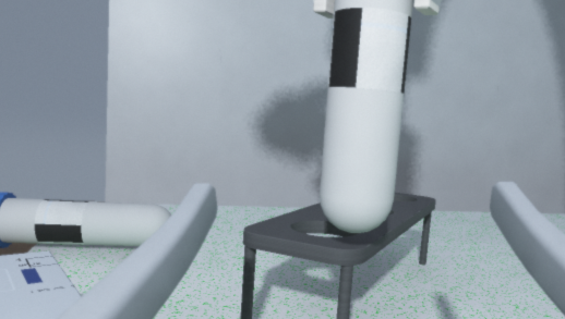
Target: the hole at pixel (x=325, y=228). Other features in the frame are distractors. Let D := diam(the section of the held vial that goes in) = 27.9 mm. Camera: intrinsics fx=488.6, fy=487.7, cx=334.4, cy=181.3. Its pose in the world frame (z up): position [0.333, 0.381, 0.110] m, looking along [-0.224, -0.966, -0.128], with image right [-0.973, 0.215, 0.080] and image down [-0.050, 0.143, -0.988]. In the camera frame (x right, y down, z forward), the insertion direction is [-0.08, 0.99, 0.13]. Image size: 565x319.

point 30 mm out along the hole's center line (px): x=330, y=162
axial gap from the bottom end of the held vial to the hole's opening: 7.5 mm
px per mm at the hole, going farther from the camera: 0.5
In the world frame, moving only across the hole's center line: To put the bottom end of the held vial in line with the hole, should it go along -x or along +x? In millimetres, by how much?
3.2 mm +x
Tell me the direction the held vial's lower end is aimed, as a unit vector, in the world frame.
[0.00, 0.00, -1.00]
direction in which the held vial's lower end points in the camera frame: [-0.08, 0.99, 0.13]
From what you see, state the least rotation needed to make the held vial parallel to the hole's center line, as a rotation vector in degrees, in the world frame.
[0, 0, 0]
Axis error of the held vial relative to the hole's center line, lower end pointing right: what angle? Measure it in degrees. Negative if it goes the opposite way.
0
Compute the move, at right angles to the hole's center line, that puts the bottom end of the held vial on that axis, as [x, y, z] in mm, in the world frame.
[3.2, -35.9, 0.0]
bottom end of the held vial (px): x=353, y=231
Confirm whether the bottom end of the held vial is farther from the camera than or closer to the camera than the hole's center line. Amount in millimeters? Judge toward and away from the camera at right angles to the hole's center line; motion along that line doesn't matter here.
34.1 mm closer
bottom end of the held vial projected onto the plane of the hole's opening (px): x=351, y=250
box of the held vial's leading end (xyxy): [346, 229, 360, 233]
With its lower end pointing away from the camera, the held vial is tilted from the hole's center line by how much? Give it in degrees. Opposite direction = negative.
0
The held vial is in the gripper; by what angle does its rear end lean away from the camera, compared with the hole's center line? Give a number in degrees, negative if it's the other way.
0
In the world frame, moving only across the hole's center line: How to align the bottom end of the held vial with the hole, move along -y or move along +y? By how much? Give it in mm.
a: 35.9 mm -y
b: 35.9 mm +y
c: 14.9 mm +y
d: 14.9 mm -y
a
